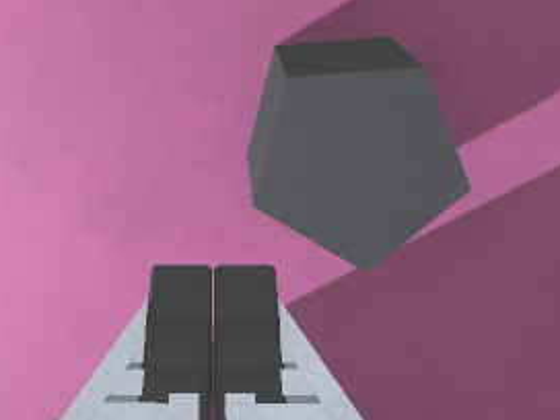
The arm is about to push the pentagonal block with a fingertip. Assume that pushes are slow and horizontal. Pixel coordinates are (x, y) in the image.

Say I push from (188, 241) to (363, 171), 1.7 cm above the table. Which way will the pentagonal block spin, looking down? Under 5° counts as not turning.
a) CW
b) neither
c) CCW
c

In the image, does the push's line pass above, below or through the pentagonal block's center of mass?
Below it

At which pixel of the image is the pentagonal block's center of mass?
(347, 139)

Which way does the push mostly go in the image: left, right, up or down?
right
